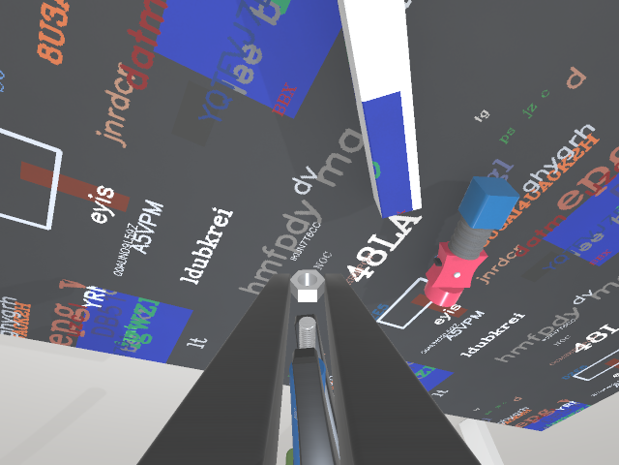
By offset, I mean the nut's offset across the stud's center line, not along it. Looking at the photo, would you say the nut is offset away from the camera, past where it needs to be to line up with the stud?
No
